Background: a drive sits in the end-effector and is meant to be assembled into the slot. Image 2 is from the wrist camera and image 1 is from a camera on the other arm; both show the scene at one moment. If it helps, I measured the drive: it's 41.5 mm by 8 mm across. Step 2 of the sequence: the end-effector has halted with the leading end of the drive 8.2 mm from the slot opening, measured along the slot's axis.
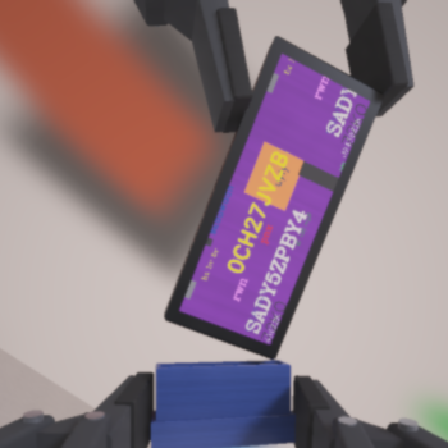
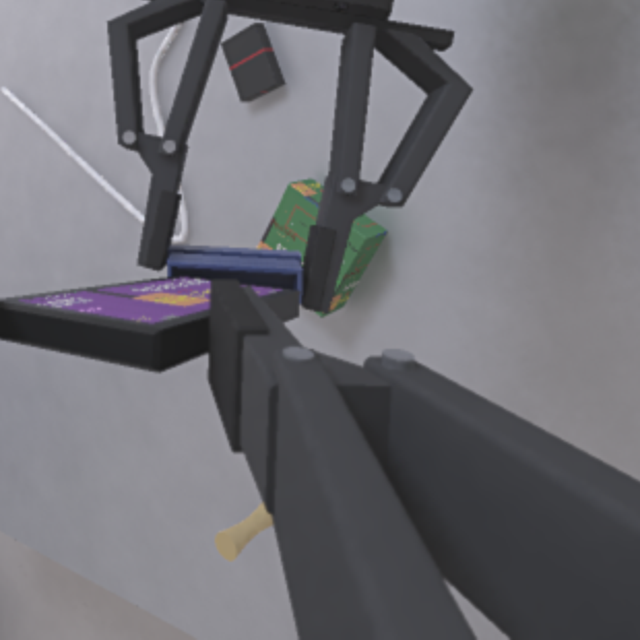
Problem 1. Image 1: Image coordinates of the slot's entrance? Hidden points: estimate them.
(222, 363)
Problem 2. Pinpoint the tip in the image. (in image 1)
(218, 339)
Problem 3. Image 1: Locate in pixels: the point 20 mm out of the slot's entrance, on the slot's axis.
(222, 305)
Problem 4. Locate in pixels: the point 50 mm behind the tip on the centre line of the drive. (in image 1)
(273, 204)
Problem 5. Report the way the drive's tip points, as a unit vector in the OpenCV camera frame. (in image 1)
[-0.37, 0.93, 0.05]
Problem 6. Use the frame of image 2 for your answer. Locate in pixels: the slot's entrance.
(233, 282)
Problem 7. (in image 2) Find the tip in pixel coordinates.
(236, 295)
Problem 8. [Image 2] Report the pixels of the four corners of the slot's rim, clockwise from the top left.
(171, 266), (297, 273), (297, 299), (170, 291)
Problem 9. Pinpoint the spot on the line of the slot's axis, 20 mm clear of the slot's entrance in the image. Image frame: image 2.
(233, 297)
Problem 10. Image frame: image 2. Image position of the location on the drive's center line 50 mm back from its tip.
(170, 310)
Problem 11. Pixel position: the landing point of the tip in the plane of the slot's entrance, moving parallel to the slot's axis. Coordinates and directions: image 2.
(236, 288)
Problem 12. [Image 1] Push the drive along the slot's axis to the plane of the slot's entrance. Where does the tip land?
(218, 362)
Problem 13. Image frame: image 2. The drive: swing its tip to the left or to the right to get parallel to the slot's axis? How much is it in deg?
Left, 21°
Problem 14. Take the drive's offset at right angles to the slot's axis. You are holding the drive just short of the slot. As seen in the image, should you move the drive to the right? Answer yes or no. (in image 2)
No
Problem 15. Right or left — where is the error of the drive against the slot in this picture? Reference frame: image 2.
Right
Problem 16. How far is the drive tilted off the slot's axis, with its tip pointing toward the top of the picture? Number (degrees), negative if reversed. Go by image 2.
-8
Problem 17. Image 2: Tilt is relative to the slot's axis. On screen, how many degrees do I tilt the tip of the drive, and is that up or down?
8°, up
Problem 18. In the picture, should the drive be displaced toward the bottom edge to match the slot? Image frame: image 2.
No
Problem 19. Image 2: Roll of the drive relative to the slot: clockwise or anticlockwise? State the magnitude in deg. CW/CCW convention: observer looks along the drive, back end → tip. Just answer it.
0°
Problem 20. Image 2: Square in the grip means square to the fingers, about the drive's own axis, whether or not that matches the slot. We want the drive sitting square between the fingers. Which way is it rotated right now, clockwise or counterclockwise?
Right now it's rotated clockwise, by 3°.
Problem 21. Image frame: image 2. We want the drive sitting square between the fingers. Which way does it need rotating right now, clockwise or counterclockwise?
It needs rotating counterclockwise, by 3°.
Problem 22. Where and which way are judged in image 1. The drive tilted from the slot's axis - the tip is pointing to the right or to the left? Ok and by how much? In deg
Left, 22°
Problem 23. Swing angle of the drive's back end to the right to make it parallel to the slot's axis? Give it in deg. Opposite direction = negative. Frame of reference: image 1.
-22
